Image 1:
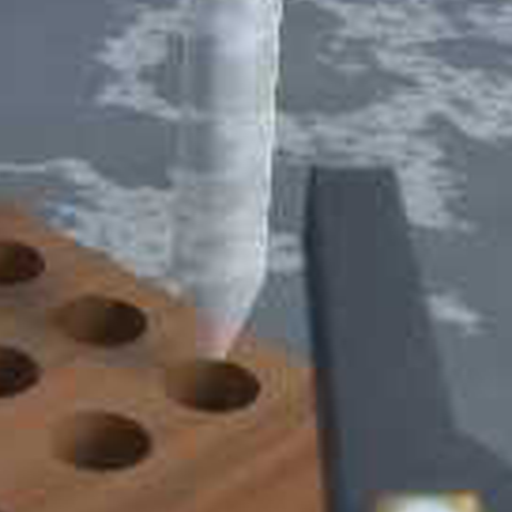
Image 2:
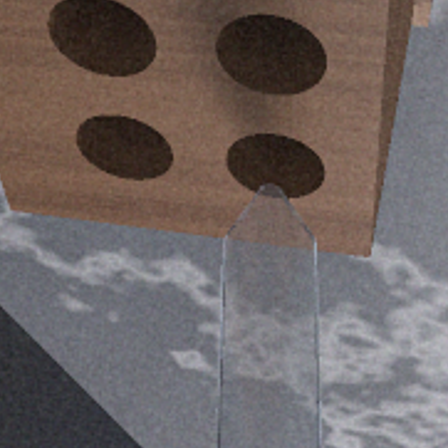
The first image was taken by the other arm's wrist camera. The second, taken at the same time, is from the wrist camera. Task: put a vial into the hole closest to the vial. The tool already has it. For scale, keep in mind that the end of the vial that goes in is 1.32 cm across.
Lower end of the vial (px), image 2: [269, 192]
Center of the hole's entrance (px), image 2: [275, 167]
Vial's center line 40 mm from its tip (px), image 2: [269, 401]
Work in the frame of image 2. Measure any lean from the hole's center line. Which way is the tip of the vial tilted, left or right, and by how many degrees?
Left, 8 degrees
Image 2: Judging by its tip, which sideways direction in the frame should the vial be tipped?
Right
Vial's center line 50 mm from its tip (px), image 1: [233, 13]
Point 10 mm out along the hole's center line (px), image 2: [263, 222]
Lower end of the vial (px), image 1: [212, 357]
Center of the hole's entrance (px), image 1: [209, 384]
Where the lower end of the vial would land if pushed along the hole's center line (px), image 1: [209, 384]
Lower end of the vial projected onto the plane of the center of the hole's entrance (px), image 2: [275, 167]
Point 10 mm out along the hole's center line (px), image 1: [216, 326]
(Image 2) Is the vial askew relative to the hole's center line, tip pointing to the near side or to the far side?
Far side
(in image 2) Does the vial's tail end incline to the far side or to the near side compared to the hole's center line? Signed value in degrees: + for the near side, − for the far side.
14
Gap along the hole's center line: 4.6 mm
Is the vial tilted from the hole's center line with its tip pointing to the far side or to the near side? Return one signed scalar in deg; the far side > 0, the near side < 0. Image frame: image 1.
-16
